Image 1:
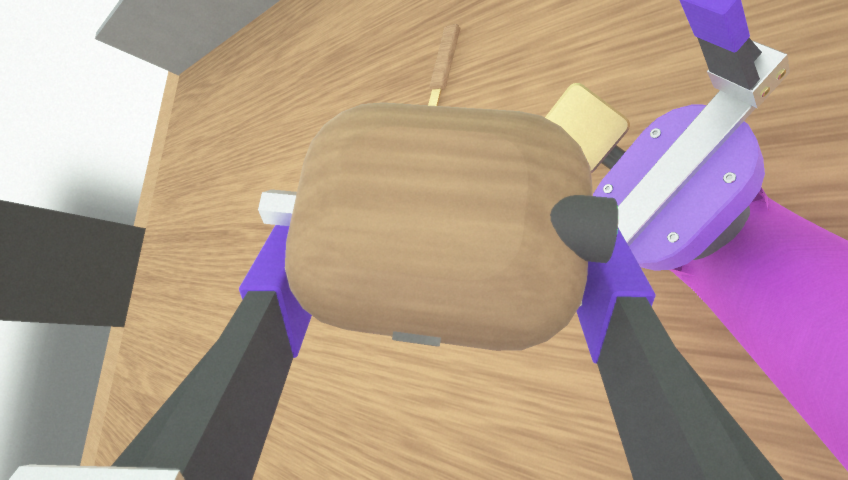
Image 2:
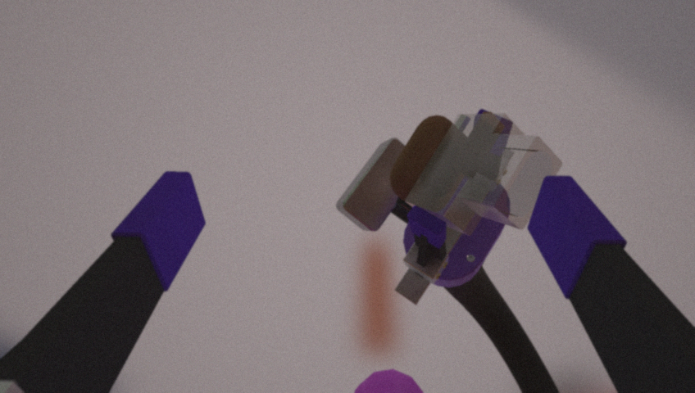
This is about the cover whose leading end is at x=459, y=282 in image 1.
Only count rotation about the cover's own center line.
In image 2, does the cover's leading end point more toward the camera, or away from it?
toward
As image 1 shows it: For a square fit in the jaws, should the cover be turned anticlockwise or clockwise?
anticlockwise
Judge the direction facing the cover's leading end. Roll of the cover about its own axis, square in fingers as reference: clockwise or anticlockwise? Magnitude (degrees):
anticlockwise, 7 degrees
